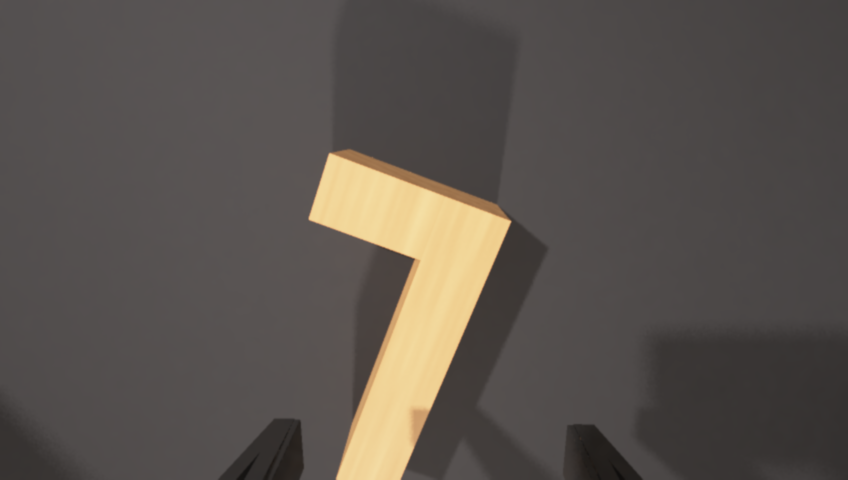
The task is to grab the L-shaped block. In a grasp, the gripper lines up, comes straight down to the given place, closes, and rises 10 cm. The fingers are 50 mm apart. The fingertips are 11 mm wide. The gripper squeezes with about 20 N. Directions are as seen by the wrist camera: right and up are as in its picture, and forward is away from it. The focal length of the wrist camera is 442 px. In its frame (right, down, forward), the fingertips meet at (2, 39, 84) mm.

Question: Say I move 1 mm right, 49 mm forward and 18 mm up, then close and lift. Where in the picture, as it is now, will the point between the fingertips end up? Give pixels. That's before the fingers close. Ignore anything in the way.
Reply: (431, 310)

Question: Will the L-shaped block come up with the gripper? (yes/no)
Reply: yes

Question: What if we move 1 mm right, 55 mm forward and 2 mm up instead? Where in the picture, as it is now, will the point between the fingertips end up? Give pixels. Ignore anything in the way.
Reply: (432, 360)

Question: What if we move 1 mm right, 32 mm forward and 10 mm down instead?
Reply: (435, 427)

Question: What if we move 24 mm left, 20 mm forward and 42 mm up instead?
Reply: (329, 228)
